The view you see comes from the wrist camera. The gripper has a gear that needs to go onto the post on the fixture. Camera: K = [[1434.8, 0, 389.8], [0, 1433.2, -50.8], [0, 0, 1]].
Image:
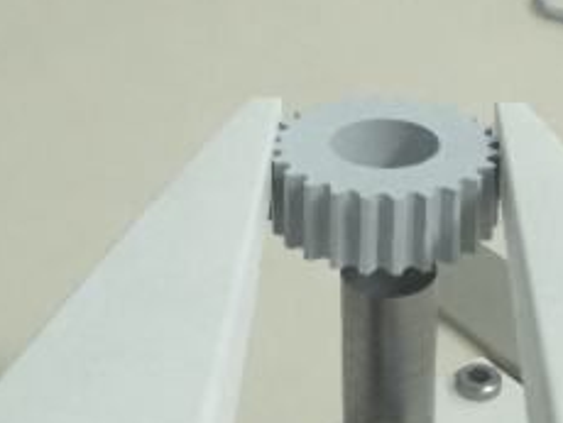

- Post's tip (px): (388, 269)
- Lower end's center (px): (383, 213)
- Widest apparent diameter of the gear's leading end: 205 px
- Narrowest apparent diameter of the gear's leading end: 102 px
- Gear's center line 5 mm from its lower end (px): (384, 172)
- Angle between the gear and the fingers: 90 degrees
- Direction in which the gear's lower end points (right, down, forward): [-0.02, 0.95, 0.32]
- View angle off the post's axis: 57 degrees
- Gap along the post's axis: 5.4 mm
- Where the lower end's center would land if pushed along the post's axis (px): (383, 257)
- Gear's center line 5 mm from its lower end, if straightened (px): (383, 172)
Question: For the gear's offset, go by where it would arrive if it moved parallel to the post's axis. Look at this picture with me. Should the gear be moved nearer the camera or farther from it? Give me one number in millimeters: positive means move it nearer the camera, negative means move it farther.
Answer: +2.5 mm
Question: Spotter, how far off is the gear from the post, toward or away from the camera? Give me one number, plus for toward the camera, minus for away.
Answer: -2.5 mm
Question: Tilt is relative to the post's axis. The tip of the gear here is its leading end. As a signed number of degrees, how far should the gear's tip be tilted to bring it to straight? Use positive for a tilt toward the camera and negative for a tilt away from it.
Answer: -2°
